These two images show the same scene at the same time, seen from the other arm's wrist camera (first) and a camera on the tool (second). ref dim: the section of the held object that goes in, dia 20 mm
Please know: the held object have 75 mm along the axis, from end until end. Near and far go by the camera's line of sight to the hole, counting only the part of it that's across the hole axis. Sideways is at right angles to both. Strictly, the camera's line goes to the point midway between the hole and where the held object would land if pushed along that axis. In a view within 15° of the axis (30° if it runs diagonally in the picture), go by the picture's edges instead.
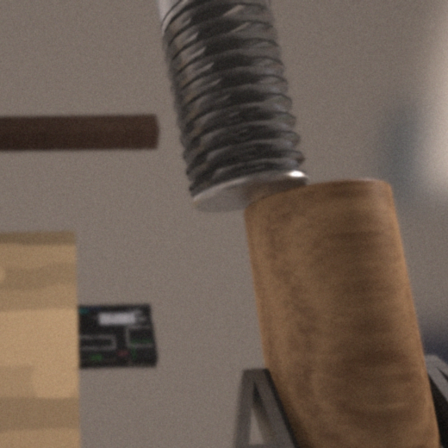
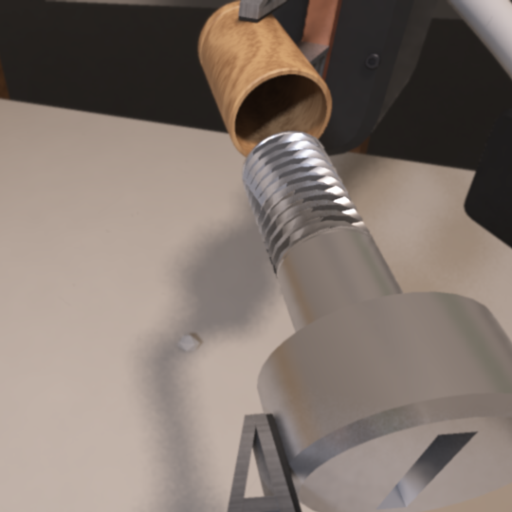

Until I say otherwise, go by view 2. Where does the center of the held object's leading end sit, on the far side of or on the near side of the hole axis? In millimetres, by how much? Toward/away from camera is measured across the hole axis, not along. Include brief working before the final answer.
View 2: leading end at (281, 165), hole at (280, 119)
View 1: leading end at (249, 197), hole at (312, 200)
Let g be the gap along the axis, d the offset away from view 2's camera, and s the offset to the right in view 2
s ≈ -4.4 mm
In view 2 it looks 9.4 mm out along the axis: 0.54 g + 0.84 d + 0.03 s = 9.4
In view 1 it looks 2.3 mm out along the axis: 0.98 g + 0.18 d + 0.12 s = 2.3
Solving: g = 0.9 mm, d = 10.8 mm
Answer: far side, 10.8 mm
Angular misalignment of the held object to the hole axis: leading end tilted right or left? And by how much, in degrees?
right, 2°
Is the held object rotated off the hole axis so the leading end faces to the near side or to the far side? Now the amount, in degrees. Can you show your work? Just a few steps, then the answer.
If it were straight, the held object would be seen about 37° from end-on
It's seen about 40° from end-on
Its tail end leans 40 - 37 = 3° to the far side, so its leading end points to the near side
Answer: near side, 3°
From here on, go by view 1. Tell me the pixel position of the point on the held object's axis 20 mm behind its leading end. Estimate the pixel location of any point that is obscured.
(227, 90)
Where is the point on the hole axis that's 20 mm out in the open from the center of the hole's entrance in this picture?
(294, 93)
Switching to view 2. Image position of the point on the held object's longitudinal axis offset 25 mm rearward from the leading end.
(312, 235)
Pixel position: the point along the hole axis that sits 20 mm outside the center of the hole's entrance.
(307, 167)
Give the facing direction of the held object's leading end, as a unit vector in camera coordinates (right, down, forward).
[-0.06, -0.73, 0.68]
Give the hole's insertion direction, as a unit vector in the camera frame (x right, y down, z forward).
[-0.06, -0.69, 0.72]
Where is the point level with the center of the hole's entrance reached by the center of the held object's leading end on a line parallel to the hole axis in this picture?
(280, 163)
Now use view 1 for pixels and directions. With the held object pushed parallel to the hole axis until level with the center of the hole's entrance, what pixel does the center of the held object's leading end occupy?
(249, 202)
